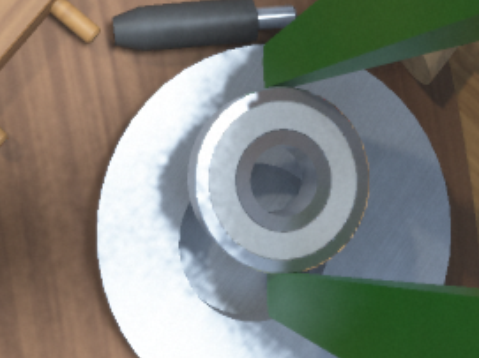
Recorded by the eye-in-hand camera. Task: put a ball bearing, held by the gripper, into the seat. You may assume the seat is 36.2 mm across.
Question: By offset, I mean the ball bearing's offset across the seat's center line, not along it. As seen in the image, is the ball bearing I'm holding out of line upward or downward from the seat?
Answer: upward

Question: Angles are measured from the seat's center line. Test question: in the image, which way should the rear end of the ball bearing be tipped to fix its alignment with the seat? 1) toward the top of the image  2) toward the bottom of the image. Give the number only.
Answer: 1

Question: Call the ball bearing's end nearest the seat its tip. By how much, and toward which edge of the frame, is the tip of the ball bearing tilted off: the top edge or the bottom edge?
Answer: 3° toward the top edge

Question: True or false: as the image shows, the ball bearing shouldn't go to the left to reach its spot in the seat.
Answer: True

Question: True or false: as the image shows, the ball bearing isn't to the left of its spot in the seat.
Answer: False

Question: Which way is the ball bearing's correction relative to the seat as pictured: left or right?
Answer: Right
